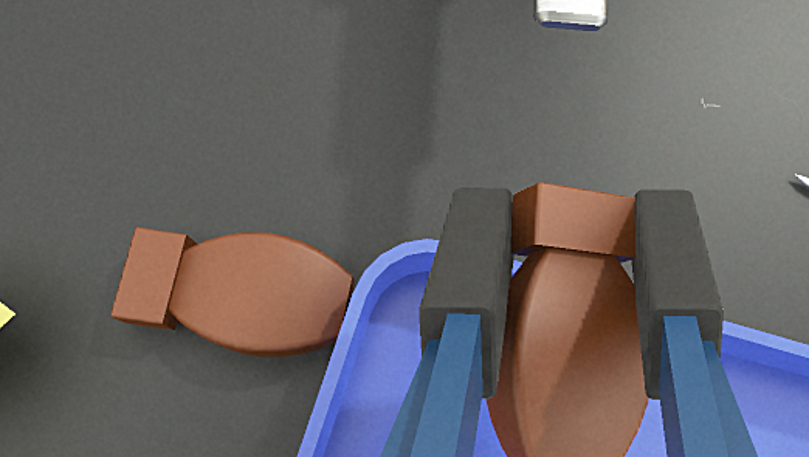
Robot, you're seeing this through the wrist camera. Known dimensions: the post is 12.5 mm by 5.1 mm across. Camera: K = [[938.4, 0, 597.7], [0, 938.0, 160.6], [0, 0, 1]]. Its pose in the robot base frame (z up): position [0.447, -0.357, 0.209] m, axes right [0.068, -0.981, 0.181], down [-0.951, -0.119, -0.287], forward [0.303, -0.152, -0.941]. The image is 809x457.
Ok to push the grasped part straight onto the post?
No. Roll the grasped part 18 deg anticlockwise, as seen from its tail end. Shift the grasped part 1 mm to the left and 1 mm toward the viewer. Then slide it straight on.

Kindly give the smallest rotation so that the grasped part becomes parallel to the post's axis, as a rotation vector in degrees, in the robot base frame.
[0, 2, 2]

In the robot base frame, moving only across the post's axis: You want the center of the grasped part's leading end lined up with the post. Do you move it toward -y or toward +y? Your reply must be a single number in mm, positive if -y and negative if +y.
-1

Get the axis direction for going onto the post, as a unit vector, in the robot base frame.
[1.00, 0.06, 0.00]

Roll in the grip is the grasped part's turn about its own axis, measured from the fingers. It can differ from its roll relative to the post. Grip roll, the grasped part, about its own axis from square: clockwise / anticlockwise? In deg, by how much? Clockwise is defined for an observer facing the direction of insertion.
27 deg clockwise

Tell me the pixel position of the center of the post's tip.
[570, 26]

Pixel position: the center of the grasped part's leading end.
[575, 196]

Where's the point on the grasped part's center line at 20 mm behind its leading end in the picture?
[570, 323]

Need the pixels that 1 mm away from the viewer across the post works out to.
2.6

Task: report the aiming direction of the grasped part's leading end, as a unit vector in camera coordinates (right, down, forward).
[0.04, -0.96, 0.27]

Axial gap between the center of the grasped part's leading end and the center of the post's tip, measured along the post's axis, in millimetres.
29 mm

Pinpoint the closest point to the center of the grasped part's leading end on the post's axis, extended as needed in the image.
[567, 194]

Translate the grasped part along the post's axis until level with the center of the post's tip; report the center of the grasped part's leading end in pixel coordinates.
[578, 29]
